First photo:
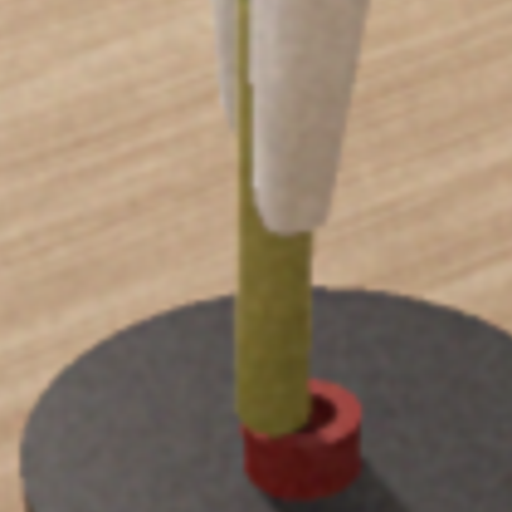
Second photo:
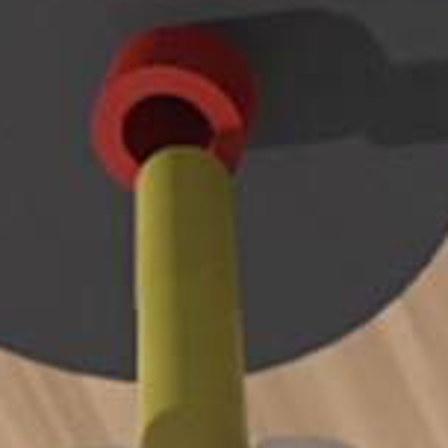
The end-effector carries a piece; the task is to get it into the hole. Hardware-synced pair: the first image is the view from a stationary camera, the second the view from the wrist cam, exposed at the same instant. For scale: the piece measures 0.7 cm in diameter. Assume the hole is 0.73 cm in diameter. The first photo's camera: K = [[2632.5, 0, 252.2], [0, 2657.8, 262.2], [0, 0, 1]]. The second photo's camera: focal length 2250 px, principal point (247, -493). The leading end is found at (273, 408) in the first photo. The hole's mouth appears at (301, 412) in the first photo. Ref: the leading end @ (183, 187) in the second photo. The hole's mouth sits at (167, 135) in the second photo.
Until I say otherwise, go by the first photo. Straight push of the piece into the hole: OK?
No. Swing the piece's tail end 2° left and 11° away from the camera, pivoting on its leading end. Shift the piece 2.7 mm right and 2.1 mm away from the camera. Then slide it straight in.
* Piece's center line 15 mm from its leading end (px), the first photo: (274, 293)
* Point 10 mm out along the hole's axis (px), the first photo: (298, 325)
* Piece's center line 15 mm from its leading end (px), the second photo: (188, 313)
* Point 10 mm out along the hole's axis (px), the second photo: (142, 212)
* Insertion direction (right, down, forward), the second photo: [0.15, -0.29, 0.95]
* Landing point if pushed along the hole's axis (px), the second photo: (188, 172)
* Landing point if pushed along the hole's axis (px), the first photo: (273, 425)
